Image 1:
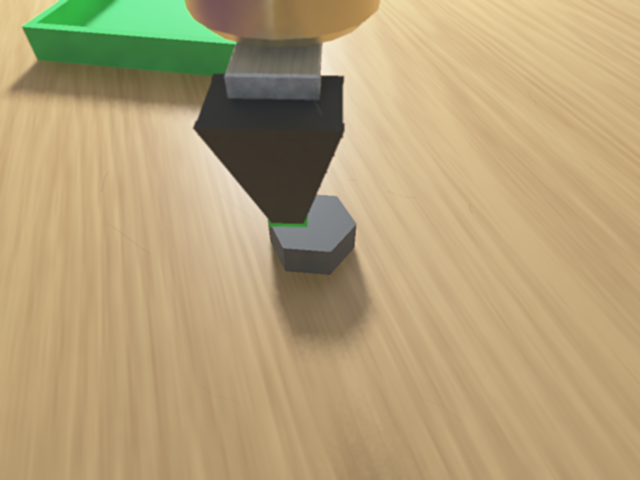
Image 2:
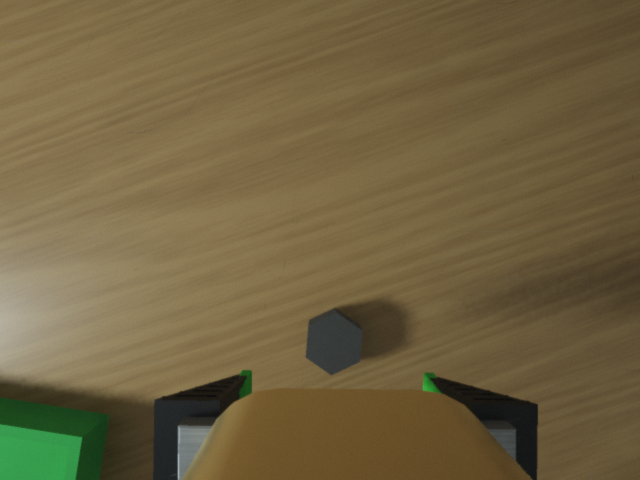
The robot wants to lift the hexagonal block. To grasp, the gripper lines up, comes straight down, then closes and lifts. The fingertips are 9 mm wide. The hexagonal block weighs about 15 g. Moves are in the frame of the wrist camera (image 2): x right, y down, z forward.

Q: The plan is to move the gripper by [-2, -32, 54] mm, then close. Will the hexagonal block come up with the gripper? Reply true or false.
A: false

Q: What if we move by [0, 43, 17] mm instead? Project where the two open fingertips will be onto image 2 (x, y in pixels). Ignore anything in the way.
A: [258, 446] and [412, 448]

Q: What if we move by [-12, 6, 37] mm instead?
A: [245, 363] and [382, 365]

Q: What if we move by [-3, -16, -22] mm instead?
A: [233, 368] and [433, 371]
